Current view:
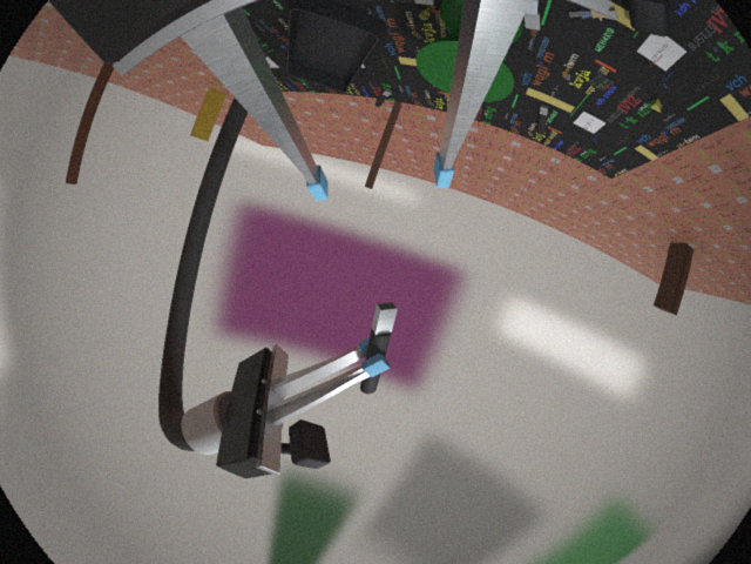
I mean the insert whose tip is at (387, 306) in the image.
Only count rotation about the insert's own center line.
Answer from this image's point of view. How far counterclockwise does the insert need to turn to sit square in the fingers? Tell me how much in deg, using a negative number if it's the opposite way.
-12.9
